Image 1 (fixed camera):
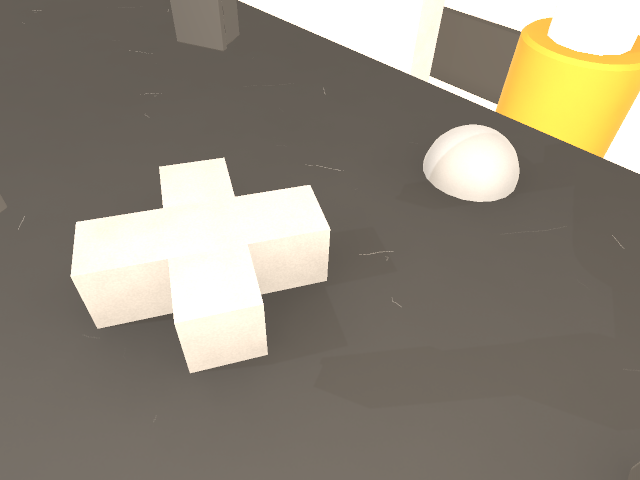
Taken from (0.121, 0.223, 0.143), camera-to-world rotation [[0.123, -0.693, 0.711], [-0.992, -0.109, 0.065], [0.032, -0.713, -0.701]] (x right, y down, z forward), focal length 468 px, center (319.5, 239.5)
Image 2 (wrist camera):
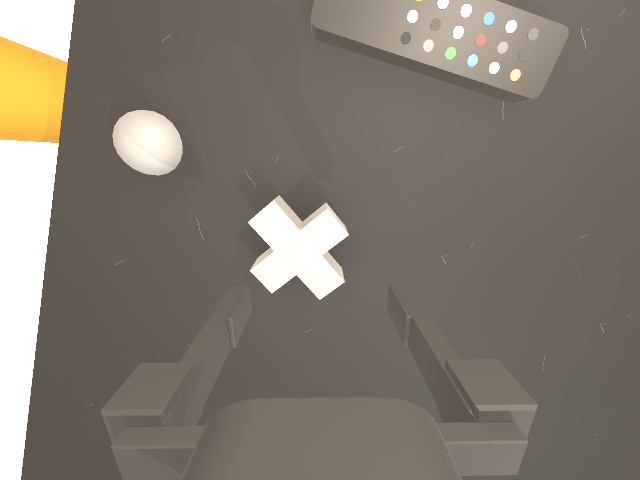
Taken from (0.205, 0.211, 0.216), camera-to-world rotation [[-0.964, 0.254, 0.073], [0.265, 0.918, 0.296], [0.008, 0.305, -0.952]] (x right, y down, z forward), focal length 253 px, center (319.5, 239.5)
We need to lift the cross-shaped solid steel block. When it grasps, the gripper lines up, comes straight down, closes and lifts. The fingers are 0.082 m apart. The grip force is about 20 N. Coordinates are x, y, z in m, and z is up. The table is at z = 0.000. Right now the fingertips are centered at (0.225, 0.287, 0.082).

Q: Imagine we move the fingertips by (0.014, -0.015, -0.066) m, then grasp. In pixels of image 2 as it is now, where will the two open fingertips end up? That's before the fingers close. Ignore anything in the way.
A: (249, 245) and (347, 244)

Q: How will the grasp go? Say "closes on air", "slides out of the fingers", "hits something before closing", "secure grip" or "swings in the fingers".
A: secure grip
